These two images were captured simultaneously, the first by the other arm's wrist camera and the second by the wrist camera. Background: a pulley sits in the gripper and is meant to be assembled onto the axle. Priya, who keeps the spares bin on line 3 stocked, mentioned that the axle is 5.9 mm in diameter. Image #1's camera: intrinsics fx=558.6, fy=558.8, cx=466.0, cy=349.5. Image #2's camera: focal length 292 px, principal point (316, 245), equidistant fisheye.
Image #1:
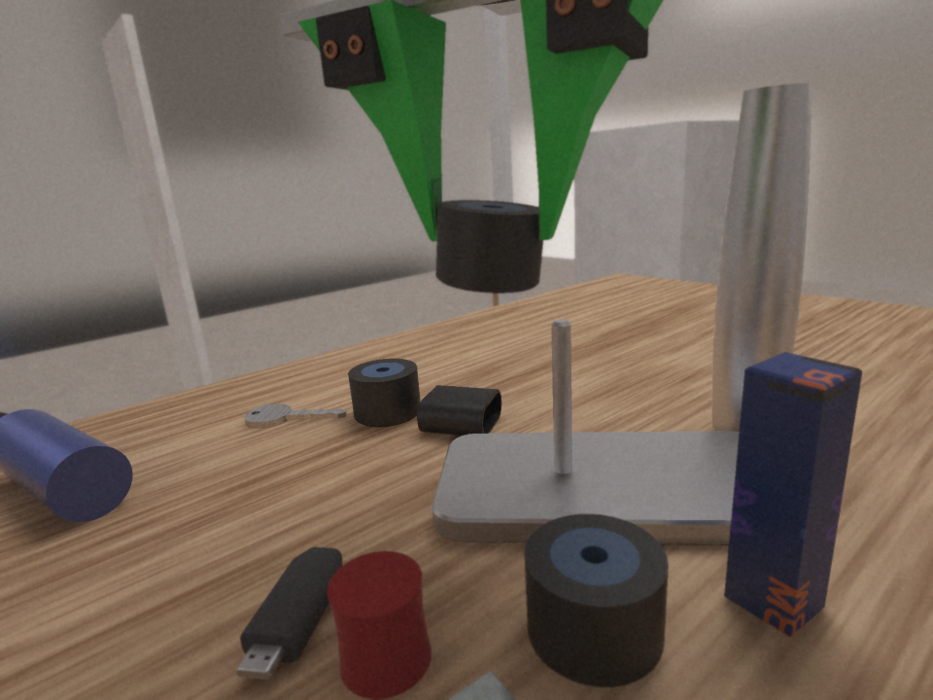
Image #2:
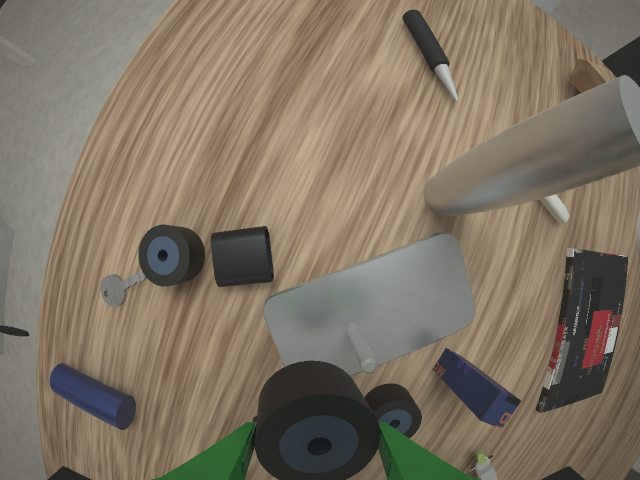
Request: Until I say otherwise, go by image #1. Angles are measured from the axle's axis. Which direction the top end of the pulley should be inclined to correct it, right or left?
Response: It should be inclined to the left.
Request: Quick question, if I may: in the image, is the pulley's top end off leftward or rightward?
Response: It is off 7.2° rightward.
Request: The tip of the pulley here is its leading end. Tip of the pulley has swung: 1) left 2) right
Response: 1
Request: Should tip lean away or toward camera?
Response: toward
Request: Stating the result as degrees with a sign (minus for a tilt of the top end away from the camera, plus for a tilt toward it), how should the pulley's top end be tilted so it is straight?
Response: -2.8°
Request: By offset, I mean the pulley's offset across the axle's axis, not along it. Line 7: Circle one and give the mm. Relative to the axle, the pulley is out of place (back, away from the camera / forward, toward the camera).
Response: Back, away from the camera, 1.2 mm
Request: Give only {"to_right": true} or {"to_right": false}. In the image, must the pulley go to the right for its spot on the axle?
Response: {"to_right": true}
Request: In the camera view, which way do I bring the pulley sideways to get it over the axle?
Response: To the right
